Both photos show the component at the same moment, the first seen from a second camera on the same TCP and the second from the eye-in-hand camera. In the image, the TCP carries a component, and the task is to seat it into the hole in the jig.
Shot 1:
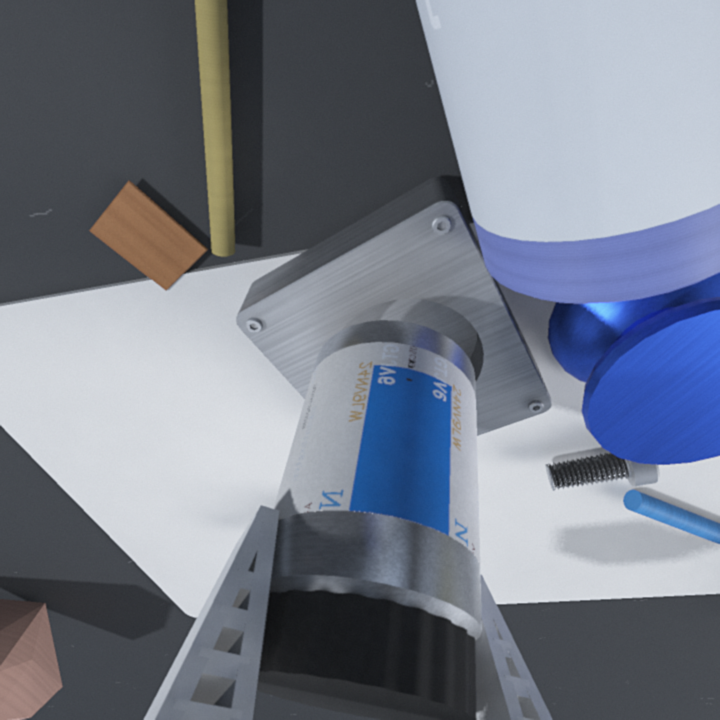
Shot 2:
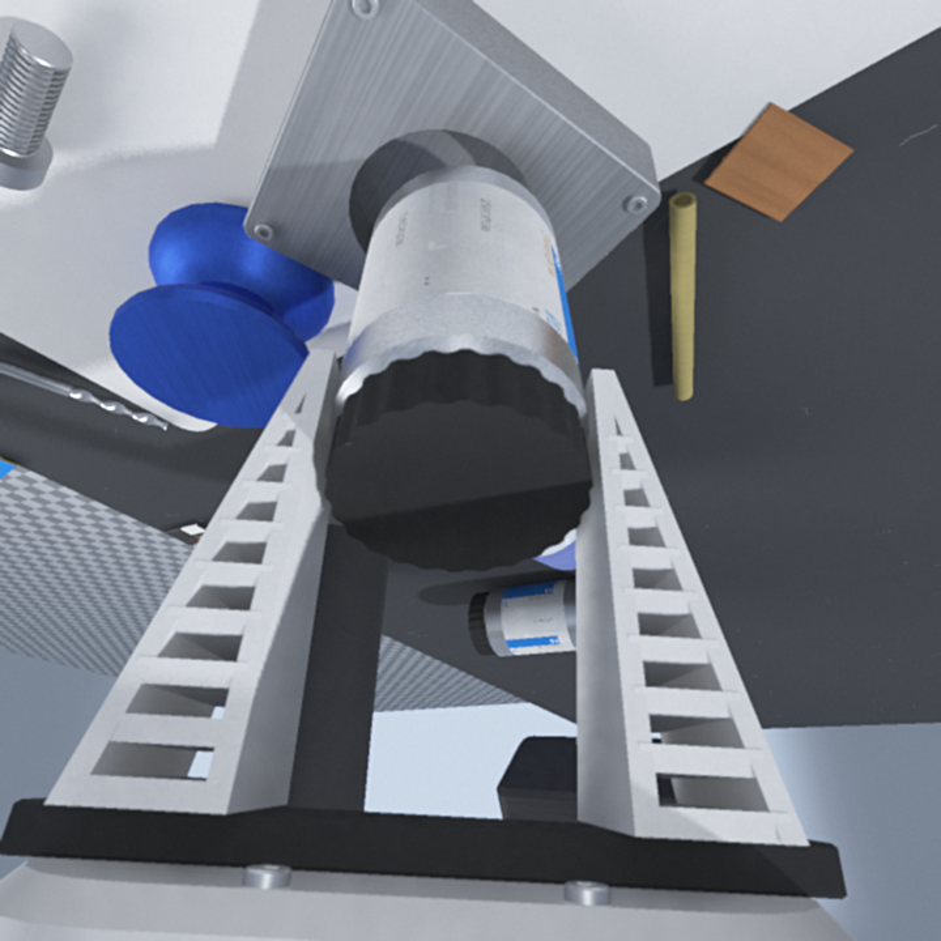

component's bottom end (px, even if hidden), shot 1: (394, 374)
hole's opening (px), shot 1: (406, 363)
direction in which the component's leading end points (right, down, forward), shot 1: [0.15, -0.73, 0.67]
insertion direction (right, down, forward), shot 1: [0.04, -0.62, 0.78]
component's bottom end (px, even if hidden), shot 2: (463, 257)
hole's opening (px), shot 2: (442, 222)
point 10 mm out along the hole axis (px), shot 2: (440, 247)
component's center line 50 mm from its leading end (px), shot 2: (461, 383)
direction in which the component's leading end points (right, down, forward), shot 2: [0.00, -0.74, 0.67]
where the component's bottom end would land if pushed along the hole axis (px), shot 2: (465, 230)
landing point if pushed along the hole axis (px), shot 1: (393, 352)
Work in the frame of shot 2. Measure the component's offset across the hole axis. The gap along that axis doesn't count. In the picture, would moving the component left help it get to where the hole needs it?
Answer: Yes
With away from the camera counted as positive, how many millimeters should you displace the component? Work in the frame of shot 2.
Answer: -1.7 mm
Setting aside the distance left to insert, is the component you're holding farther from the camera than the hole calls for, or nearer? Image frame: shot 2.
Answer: Farther
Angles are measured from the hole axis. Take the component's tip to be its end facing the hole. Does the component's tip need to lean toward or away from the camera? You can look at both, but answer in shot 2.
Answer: It needs to lean toward the camera.
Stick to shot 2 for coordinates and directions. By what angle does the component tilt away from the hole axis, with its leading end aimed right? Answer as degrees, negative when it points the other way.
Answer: -1
